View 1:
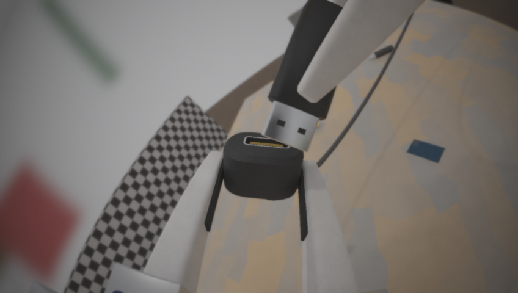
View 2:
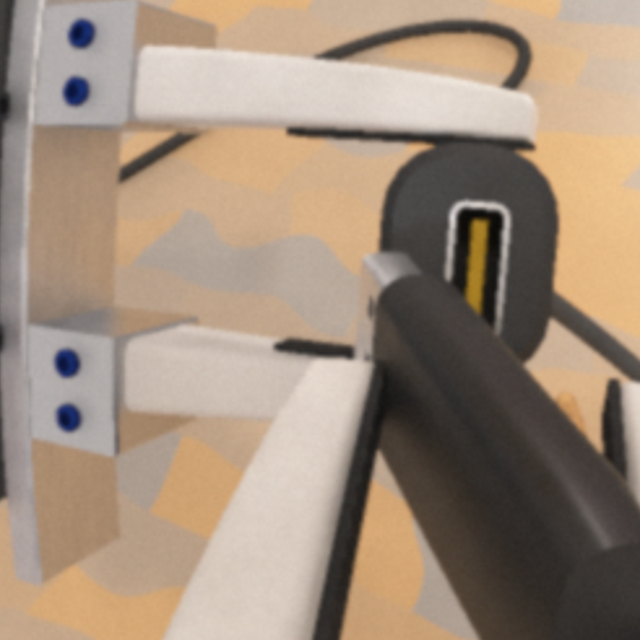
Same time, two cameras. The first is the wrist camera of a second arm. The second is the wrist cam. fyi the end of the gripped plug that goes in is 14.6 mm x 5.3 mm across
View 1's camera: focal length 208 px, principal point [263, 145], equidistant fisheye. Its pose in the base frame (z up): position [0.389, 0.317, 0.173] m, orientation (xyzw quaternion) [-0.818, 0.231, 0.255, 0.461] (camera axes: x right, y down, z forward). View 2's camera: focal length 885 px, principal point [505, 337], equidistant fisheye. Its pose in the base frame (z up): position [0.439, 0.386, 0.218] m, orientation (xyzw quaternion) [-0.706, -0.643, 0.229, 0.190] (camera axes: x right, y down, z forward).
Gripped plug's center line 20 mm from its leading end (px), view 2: [440, 406]
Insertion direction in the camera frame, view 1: [-0.08, 0.88, 0.46]
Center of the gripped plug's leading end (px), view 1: [283, 143]
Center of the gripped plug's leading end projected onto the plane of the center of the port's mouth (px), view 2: [386, 308]
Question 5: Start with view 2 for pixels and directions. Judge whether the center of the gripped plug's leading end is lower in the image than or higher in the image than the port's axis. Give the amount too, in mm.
4 mm lower
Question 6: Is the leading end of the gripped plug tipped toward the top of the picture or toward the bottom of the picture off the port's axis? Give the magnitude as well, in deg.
17° up
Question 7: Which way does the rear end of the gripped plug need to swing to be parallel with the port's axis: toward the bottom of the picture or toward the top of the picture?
Up
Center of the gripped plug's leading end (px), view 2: [380, 314]
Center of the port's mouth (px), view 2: [475, 272]
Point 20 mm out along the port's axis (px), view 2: [466, 294]
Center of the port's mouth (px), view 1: [266, 142]
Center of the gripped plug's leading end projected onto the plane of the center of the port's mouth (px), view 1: [281, 158]
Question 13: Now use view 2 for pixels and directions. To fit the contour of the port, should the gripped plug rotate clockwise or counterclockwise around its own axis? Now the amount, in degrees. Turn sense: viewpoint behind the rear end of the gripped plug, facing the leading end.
0°
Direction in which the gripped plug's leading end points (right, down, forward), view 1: [-0.35, 0.94, 0.03]
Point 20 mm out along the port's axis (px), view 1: [272, 85]
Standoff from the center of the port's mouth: 5 mm
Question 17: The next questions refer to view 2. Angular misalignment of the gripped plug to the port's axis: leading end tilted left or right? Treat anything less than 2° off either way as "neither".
Left
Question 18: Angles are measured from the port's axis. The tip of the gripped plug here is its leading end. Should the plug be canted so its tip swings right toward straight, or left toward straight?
Right
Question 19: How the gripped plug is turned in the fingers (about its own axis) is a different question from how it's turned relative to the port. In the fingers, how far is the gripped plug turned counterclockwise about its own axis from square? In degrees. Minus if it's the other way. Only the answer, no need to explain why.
-4
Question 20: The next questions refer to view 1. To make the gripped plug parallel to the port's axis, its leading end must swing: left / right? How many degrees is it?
13° right
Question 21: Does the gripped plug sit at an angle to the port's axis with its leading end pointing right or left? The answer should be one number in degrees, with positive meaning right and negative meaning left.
-13
